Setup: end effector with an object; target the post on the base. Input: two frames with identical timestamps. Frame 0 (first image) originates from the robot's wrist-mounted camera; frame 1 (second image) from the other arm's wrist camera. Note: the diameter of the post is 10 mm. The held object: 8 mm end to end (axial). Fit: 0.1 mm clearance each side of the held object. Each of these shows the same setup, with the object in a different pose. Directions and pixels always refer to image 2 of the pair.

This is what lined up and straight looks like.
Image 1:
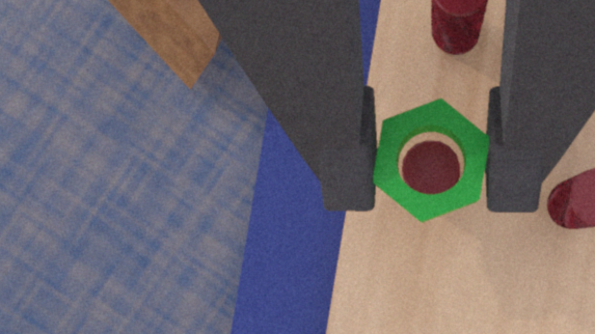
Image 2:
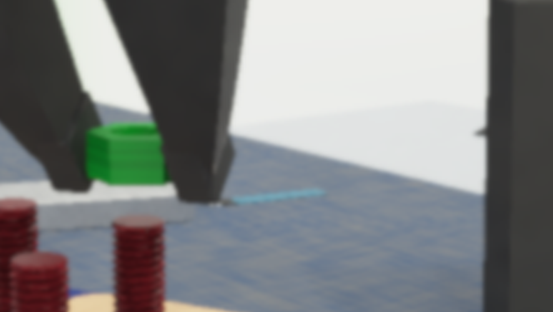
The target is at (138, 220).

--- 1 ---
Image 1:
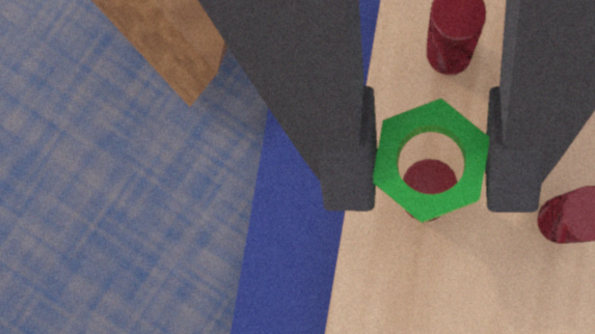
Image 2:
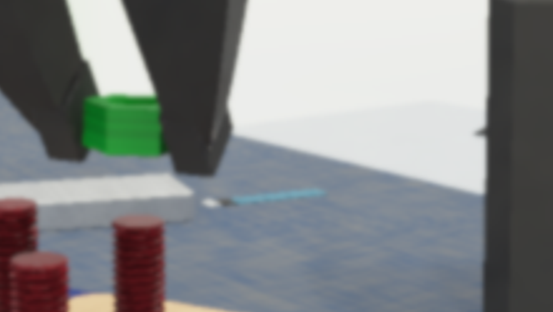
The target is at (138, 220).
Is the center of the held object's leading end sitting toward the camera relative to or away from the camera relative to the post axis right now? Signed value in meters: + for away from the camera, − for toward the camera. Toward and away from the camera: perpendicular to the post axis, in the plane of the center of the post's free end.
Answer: -0.0022
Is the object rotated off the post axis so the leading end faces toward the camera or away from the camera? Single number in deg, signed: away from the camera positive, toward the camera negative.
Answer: 0
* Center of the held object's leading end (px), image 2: (134, 148)
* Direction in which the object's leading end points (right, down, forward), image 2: [-0.03, 0.99, 0.11]
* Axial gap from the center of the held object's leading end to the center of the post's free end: 0.0138 m

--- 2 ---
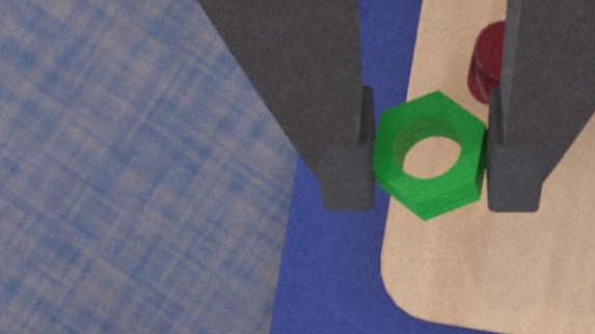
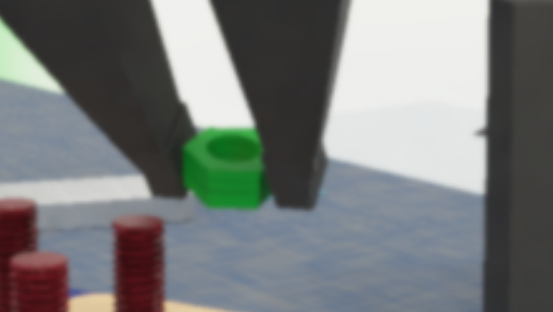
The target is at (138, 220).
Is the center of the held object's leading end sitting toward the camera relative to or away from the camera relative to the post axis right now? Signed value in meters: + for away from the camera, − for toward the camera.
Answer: 0.0138
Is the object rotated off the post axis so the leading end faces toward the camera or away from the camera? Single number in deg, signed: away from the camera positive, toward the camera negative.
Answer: 20
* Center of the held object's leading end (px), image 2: (231, 187)
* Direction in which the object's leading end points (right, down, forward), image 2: [-0.01, 0.90, 0.43]
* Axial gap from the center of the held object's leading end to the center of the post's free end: 0.0031 m
